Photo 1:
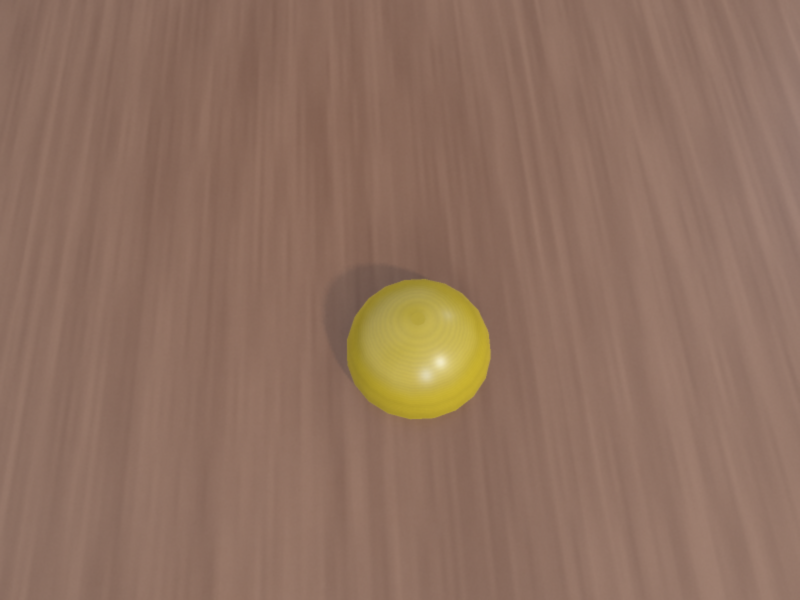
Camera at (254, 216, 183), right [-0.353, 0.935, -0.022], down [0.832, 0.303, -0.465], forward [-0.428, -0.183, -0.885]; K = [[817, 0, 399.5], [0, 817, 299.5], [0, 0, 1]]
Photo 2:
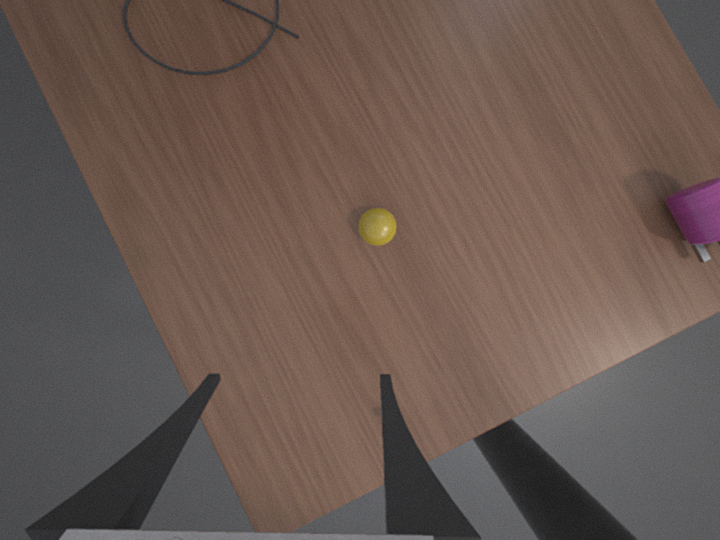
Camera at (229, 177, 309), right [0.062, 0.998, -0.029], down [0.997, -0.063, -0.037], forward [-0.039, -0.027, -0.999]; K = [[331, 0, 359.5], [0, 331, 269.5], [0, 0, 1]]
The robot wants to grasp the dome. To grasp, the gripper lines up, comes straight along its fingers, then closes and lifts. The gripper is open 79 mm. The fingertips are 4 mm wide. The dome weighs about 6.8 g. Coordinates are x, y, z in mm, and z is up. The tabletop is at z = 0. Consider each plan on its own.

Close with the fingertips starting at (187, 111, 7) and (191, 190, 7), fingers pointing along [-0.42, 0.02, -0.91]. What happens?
A finger hits the dome on the way in.

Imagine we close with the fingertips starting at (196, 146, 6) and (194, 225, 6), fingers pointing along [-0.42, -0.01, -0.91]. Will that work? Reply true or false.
false
